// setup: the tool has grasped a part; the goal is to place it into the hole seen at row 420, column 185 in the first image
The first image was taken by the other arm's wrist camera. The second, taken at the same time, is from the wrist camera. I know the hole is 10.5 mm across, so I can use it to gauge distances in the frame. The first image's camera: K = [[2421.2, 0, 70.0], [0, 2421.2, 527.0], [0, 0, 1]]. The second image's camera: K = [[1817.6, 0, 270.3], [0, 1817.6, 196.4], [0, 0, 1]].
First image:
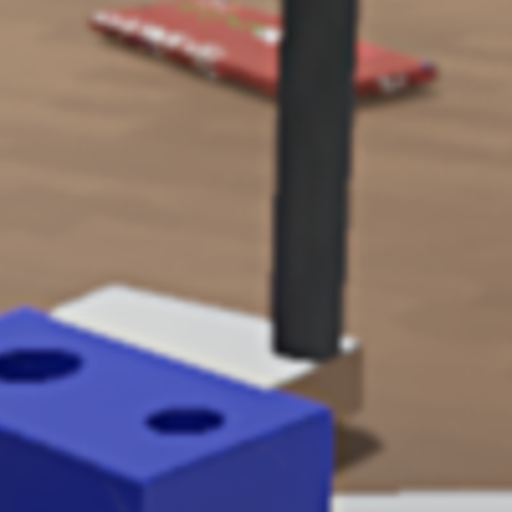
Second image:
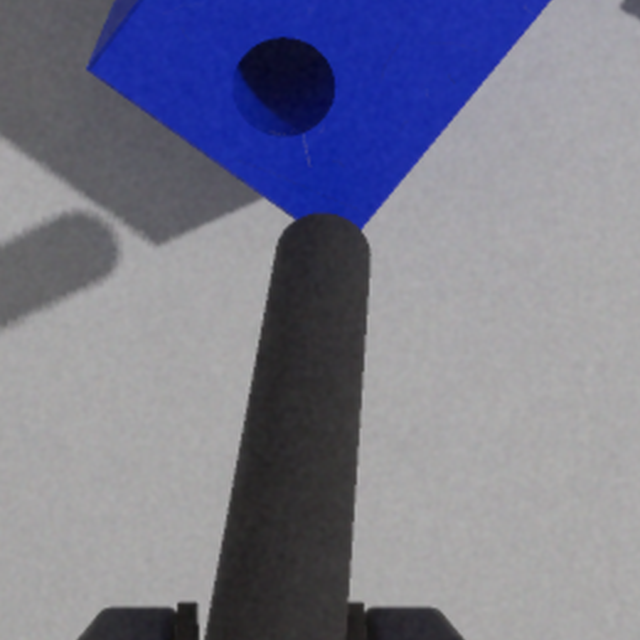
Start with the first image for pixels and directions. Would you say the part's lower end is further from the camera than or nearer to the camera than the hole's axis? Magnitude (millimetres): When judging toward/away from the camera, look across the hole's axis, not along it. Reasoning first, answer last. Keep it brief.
The first image: leading end at [305, 348], hole at [185, 420]
The second image: leading end at [323, 256], hole at [283, 87]
Let g be the gap along the axis, d the offset away from the first image's camera, and s the offset to the right in the first image
s ≈ 15.5 mm
In the first image it looks 8.6 mm out along the axis: 0.93 g + 0.37 d - 0.01 s = 8.6
In the second image it looks 4.3 mm across the axis (right is positive): 0.98 d + 0.18 s = 4.3
Solving: g = 8.8 mm, d = 1.5 mm
Answer: further, 1.5 mm
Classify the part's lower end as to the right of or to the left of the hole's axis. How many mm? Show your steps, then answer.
Leading end at [305, 348], hole at [185, 420]
Gap along the axis ≈ 8.7 mm
Pushed straight in, it lands at [306, 413]
Its miss has a component of 121.3 px to the right
Scale that way ≈ 7.84 px/mm
Offset = 121.3 / 7.84 = 15.5 mm
Answer: right, 15.5 mm
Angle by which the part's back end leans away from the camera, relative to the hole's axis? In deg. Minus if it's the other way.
-4
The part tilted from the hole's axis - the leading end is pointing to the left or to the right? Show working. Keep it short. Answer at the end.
Leading end at [305, 348]
30 mm back along its center line: [314, 120]
If it were straight, that would be at [302, 115]
The difference has a component of 11.7 px to the right
At about 8.3 px/mm, that's 11.7 / 8.3 = 1.4 mm
Its back end leans asin(1.4 / 30) = 3° that way, so its leading end points to the left
Answer: left
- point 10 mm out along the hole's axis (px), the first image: [182, 347]
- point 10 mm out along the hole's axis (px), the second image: [283, 116]
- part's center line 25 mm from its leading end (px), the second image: [308, 375]
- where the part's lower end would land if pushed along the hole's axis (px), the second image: [321, 226]
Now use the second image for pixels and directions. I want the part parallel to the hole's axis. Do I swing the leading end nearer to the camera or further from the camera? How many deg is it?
further, 3 degrees
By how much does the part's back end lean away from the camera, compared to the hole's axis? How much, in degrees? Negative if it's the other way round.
3
